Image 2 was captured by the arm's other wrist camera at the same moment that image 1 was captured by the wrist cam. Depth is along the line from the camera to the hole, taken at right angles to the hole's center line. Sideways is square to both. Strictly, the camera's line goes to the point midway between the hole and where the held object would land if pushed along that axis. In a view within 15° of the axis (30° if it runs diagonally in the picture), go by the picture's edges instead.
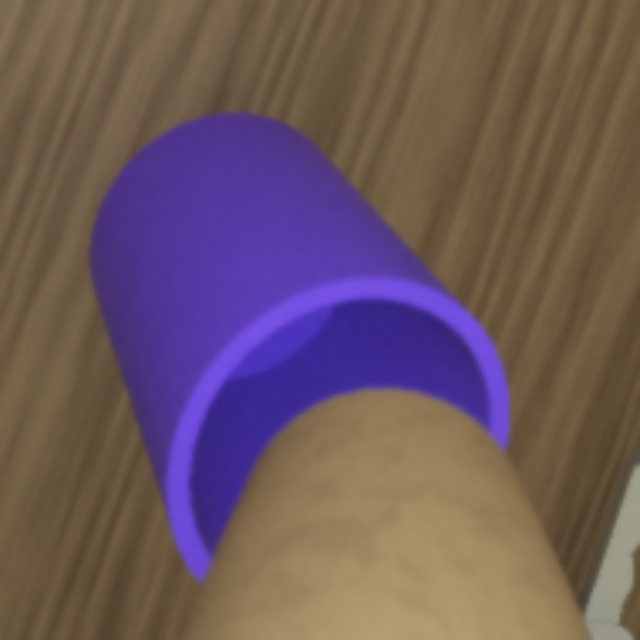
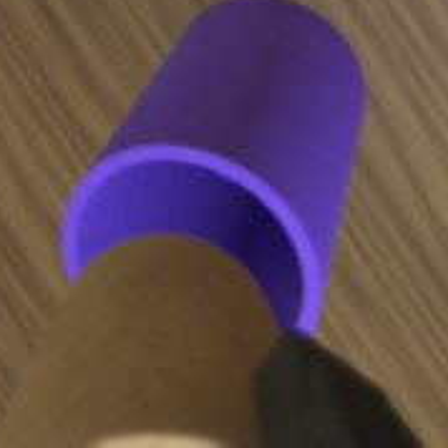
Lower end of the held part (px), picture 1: [383, 535]
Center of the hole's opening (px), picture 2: [185, 267]
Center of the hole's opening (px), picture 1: [346, 452]
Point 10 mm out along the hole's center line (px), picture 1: [383, 515]
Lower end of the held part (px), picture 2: [164, 342]
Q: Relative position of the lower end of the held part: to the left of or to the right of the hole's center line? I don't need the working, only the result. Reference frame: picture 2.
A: Right
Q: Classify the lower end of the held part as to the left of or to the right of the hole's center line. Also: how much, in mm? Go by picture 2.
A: Right, 1 mm
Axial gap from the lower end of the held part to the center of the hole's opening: 14 mm
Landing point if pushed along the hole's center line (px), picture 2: [197, 265]
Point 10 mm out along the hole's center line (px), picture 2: [161, 322]
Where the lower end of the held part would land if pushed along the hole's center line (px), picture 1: [332, 446]
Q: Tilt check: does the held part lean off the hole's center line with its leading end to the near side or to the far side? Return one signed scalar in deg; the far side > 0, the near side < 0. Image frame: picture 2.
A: 19
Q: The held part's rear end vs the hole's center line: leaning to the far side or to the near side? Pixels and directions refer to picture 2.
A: Near side
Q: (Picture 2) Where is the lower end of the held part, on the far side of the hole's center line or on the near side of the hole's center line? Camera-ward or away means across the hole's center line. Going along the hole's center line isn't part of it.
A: Near side
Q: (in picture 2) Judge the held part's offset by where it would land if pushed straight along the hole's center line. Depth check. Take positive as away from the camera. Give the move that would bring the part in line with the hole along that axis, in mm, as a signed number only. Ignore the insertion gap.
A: +1
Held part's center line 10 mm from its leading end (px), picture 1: [384, 608]
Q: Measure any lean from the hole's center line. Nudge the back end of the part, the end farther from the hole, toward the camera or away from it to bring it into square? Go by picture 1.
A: Away from it
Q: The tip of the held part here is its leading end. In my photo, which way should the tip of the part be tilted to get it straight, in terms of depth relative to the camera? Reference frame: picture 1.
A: Toward the camera
